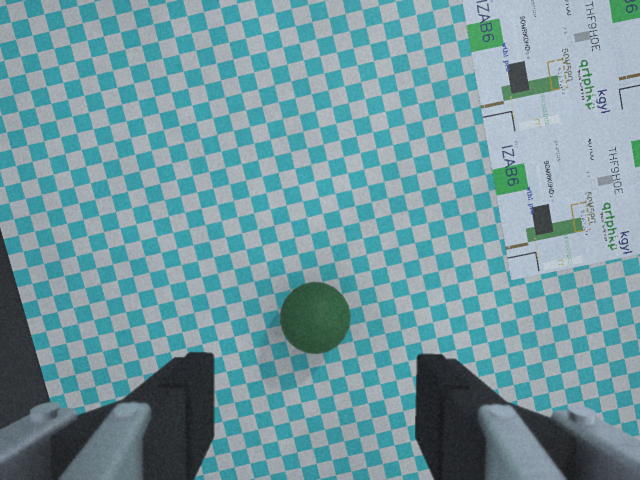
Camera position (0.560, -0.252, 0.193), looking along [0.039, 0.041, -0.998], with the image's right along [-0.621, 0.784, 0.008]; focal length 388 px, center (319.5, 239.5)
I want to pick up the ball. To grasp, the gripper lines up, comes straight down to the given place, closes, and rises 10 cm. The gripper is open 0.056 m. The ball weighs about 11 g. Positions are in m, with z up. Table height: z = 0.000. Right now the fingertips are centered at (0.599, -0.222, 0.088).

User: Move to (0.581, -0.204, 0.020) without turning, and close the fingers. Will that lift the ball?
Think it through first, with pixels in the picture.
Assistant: Open fingertips: (309, 320) and (432, 321)
Their height above the table: 0.020 m
Way in: a finger hits the ball at (307, 327).
Answer: No

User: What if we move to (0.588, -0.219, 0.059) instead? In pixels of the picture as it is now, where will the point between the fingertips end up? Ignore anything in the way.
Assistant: (340, 339)

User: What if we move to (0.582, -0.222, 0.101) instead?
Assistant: (359, 366)

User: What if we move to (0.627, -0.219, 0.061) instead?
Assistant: (270, 428)
